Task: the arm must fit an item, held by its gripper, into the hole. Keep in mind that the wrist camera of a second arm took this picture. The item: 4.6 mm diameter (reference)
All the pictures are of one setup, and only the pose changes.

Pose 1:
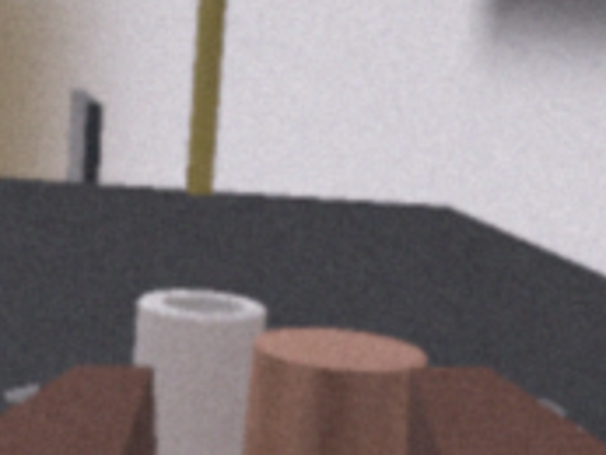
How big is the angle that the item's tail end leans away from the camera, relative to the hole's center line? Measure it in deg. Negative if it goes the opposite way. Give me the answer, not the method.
0
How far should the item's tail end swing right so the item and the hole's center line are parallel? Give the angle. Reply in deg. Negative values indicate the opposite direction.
0
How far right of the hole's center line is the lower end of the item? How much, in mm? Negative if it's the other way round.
-1.8
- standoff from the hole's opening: 17.4 mm

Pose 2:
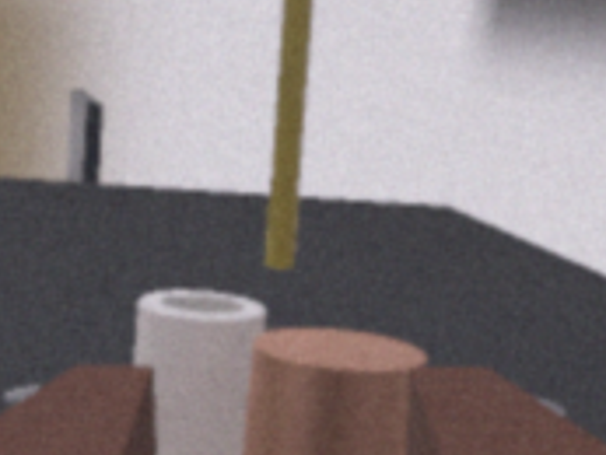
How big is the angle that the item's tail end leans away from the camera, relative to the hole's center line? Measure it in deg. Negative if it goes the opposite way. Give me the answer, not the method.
-6
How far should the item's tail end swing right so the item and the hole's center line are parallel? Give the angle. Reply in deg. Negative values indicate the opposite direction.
1
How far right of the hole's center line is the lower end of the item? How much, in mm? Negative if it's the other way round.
11.7
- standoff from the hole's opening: 8.1 mm

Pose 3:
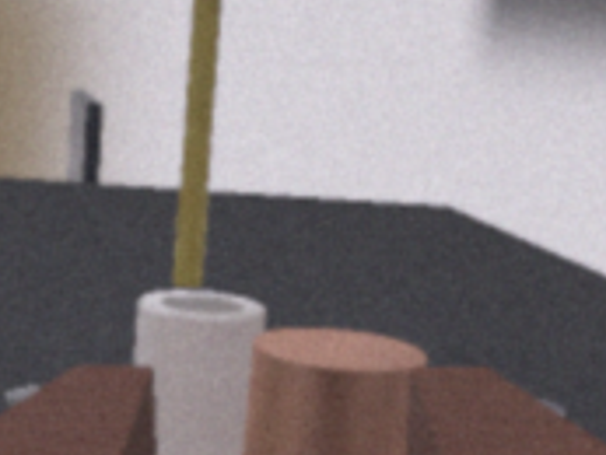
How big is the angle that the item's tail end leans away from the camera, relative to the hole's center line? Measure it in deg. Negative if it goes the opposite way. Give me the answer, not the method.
0
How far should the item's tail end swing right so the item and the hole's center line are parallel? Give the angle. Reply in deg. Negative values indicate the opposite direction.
0
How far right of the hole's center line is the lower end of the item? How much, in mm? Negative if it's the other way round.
-2.7
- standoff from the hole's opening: 2.9 mm

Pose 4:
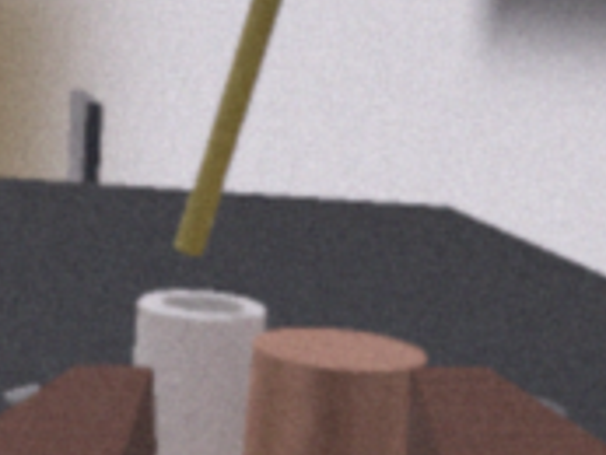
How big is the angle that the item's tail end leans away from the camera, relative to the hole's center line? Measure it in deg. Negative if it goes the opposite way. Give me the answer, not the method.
-10
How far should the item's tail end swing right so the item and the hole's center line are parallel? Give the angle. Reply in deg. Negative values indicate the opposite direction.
-13
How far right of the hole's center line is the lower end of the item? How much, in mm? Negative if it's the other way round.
-2.8
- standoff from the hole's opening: 8.5 mm

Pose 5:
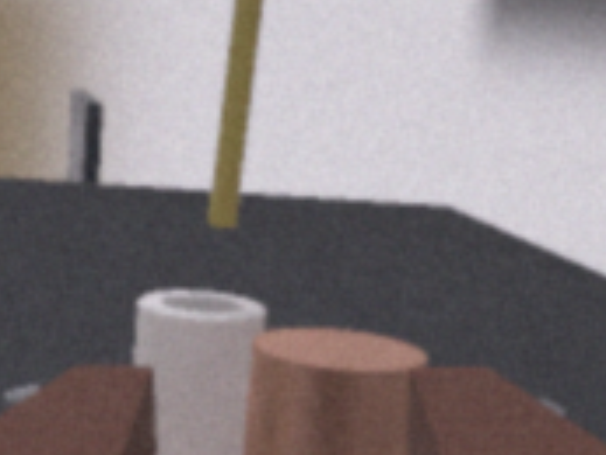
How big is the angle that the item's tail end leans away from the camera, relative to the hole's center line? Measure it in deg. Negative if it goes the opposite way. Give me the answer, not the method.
3
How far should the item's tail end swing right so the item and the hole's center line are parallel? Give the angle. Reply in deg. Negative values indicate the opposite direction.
-3
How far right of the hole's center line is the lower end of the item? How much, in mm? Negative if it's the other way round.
2.1
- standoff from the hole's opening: 12.9 mm

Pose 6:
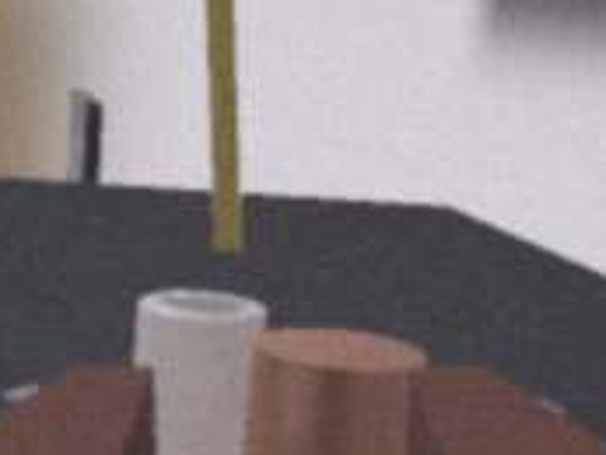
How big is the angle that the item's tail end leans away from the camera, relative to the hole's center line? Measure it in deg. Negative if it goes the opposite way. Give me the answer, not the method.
2
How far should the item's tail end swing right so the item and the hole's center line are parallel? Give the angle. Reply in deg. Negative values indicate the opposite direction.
6
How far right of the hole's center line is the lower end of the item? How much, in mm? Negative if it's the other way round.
3.5
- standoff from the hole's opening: 8.9 mm

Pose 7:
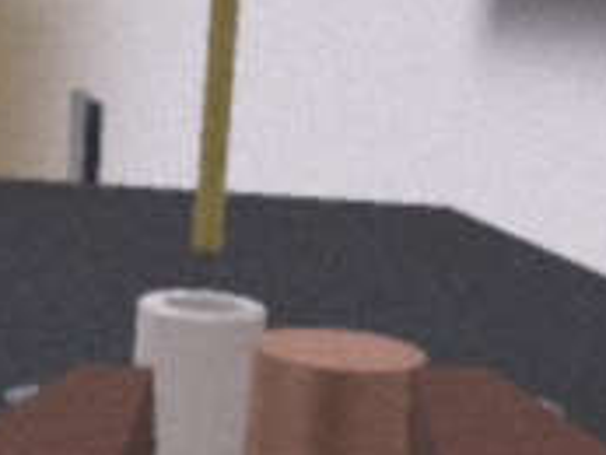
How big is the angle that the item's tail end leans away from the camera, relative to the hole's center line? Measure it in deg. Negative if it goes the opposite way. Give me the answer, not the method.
0
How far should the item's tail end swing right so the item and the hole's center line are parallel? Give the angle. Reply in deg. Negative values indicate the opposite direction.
0
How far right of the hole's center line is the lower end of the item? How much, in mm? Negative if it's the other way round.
0.0
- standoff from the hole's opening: 9.3 mm

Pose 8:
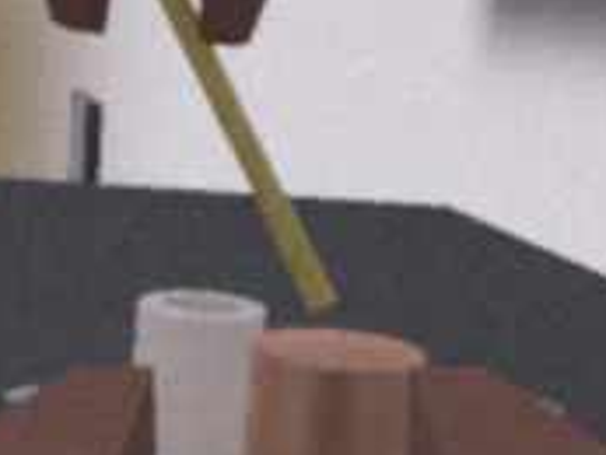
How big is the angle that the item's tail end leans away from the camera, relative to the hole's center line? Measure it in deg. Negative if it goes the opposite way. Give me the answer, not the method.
9
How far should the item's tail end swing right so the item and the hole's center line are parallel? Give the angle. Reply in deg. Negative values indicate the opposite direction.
31
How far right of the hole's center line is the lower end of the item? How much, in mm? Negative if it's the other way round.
19.7
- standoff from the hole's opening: 1.4 mm
